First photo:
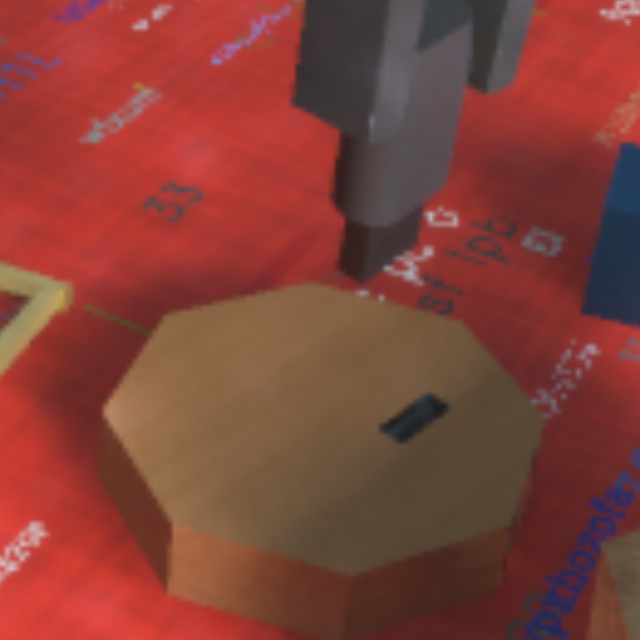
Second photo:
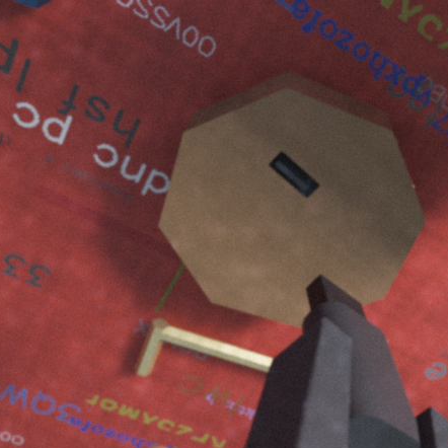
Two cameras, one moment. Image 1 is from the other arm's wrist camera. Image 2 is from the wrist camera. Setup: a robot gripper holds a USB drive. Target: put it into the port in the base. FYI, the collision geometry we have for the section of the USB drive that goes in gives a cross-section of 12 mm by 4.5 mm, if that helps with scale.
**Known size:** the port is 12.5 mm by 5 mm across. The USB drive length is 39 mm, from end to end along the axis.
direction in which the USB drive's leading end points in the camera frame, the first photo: [-0.14, 0.75, 0.64]
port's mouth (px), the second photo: (294, 175)
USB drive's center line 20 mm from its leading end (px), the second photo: (352, 361)
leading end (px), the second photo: (334, 295)
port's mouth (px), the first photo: (415, 417)
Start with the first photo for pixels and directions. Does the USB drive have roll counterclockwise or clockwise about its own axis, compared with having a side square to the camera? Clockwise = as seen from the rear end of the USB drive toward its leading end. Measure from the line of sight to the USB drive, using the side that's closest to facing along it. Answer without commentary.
clockwise
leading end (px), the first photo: (377, 257)
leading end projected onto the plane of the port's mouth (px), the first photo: (350, 453)
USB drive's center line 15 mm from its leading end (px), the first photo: (392, 172)
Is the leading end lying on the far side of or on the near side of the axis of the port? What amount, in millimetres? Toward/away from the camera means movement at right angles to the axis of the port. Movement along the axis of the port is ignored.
10.2 mm to the near side
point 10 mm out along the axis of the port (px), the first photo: (424, 365)
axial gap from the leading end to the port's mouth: 34.7 mm
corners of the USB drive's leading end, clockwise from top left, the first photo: (335, 270), (392, 229), (418, 245), (361, 287)
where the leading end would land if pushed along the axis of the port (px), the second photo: (329, 215)
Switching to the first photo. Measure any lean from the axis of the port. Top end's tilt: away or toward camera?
toward
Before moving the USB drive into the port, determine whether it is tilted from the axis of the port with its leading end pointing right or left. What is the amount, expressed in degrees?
2° left
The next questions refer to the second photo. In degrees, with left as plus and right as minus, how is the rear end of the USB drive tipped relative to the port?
-8°
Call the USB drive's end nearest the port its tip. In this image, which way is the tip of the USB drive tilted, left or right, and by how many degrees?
Left, 8 degrees
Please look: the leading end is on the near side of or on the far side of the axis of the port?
far side
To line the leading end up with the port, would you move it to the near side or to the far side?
near side
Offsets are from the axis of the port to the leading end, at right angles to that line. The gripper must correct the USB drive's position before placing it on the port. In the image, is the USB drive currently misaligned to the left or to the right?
To the right
